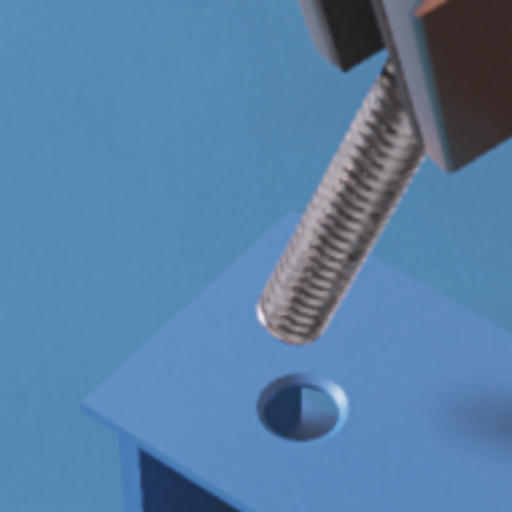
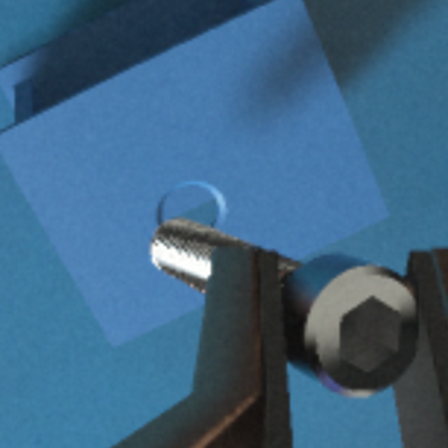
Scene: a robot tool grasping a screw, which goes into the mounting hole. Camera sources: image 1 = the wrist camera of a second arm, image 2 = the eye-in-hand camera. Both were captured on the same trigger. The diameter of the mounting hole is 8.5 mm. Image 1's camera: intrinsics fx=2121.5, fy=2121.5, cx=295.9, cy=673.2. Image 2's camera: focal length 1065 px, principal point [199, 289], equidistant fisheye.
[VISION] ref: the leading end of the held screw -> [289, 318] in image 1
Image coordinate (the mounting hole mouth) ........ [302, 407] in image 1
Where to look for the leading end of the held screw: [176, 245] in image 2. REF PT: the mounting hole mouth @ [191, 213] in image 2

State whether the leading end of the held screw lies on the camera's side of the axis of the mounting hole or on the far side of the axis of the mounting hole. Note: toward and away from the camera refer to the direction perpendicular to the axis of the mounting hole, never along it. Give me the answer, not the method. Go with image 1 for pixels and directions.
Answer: Far side

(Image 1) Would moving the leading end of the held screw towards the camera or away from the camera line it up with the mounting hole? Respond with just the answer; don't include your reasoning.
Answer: Towards

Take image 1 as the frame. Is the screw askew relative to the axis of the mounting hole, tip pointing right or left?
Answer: Left

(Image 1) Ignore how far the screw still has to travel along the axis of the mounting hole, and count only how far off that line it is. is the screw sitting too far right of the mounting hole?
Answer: no

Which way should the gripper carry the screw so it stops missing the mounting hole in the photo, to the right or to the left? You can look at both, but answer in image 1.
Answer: It should carry it to the right.
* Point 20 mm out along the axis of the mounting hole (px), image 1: [306, 281]
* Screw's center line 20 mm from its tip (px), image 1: [357, 196]
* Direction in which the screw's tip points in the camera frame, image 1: [-0.35, 0.49, 0.80]
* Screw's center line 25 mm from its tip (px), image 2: [247, 278]
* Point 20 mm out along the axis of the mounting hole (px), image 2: [216, 276]
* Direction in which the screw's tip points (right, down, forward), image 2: [-0.35, -0.19, 0.92]
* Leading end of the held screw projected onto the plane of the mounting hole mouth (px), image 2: [165, 214]
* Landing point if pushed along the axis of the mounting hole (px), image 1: [287, 383]

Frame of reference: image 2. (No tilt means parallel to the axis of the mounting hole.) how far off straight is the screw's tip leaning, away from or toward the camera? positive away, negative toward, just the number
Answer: +12°

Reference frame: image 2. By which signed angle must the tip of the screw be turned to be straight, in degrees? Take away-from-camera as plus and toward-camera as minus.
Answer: -12°
